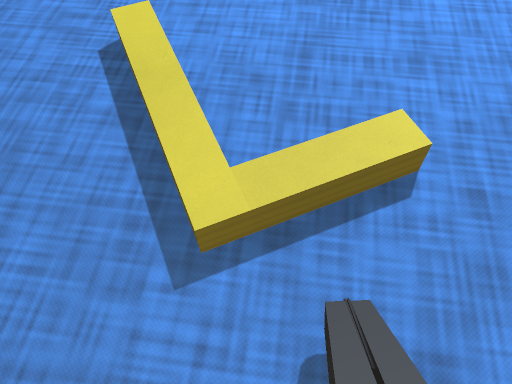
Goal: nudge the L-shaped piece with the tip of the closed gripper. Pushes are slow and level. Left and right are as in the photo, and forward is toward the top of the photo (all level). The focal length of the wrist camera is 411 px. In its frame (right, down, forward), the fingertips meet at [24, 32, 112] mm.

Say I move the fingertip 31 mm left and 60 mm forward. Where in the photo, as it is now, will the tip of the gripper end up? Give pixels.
[237, 144]

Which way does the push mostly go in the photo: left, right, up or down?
up

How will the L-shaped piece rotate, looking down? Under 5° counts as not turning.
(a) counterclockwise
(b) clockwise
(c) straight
c

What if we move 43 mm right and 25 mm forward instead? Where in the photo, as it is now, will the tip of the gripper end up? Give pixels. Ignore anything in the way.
[478, 228]

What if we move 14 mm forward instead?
[339, 263]

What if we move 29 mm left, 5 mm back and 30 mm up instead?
[232, 292]
